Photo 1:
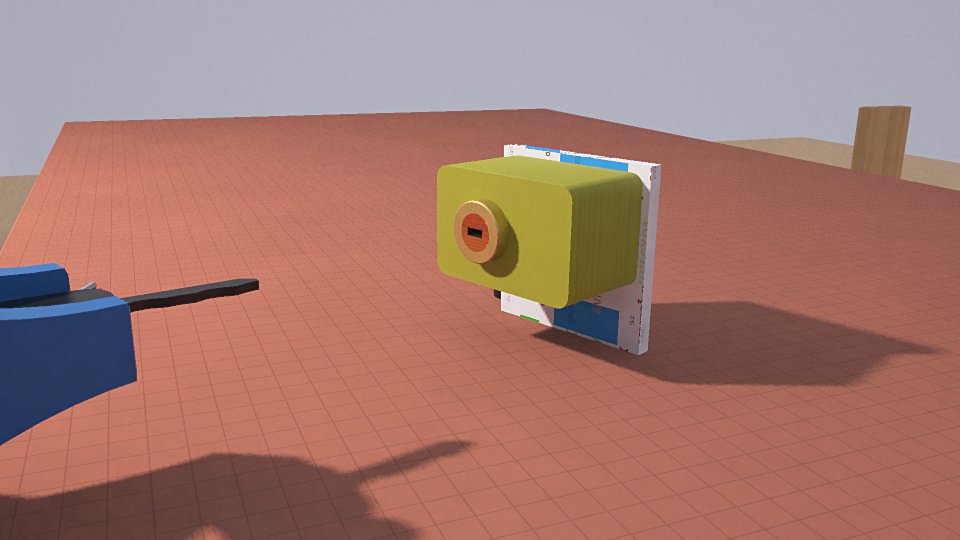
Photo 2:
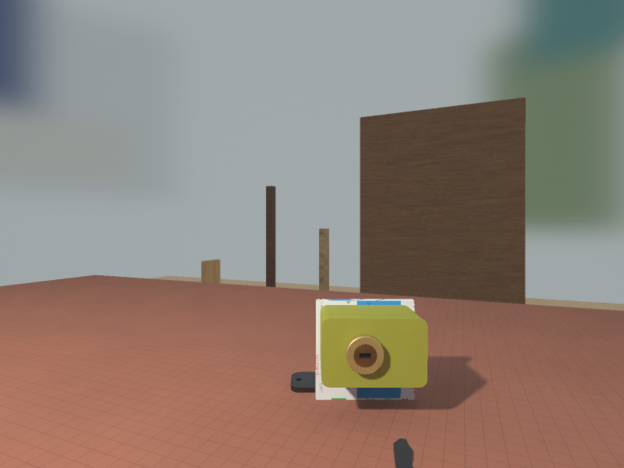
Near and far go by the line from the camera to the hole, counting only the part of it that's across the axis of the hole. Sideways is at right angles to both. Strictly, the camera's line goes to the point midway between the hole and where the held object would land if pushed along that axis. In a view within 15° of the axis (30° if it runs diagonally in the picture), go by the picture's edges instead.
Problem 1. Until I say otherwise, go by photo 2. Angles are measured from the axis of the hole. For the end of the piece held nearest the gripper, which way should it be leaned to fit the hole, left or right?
right
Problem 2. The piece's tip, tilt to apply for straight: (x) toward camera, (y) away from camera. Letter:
x
